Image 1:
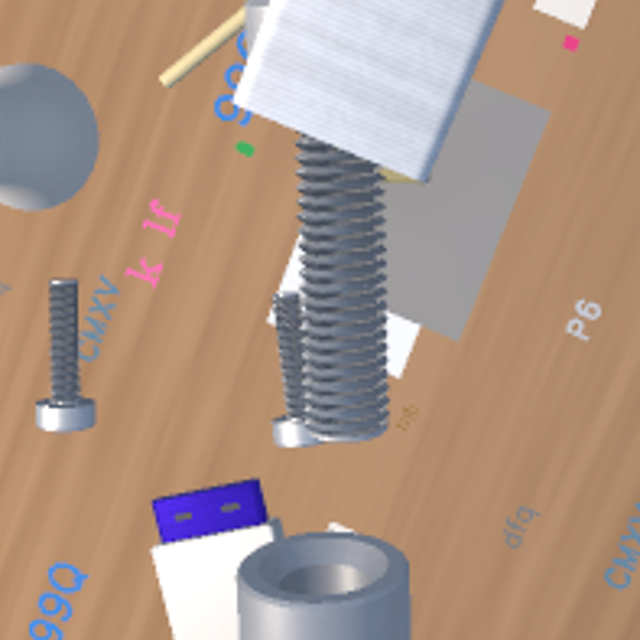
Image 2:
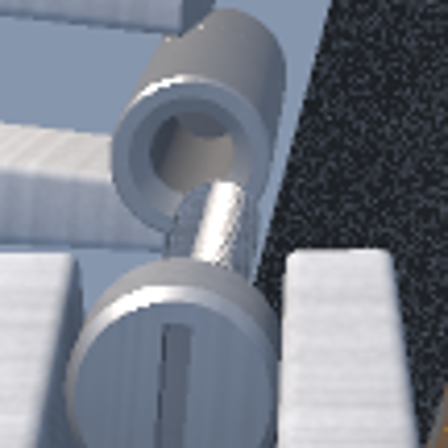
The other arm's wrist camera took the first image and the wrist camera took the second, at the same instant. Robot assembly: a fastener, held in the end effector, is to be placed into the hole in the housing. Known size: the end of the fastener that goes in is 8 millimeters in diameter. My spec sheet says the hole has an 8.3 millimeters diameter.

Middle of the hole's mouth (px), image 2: [190, 158]
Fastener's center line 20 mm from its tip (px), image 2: [197, 301]
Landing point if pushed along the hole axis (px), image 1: [350, 547]
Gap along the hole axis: 11.8 mm
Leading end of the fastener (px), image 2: [218, 221]
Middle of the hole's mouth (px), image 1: [323, 565]
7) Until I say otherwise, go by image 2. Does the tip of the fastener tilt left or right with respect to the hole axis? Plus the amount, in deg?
0°
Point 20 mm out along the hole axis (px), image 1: [316, 356]
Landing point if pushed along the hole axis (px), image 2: [228, 183]
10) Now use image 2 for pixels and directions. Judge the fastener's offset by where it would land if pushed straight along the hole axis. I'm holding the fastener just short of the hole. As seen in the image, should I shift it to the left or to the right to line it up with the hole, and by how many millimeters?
To the left, 4.2 mm
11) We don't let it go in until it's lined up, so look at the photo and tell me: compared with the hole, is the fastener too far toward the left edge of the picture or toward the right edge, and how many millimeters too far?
Toward the right edge, 4.2 mm
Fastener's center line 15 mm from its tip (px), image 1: [342, 269]
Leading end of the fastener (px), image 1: [347, 428]
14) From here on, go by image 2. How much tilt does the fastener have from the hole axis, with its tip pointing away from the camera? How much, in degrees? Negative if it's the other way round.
0
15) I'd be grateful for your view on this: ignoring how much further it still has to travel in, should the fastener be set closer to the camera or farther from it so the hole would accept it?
closer
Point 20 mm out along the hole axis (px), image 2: [167, 223]
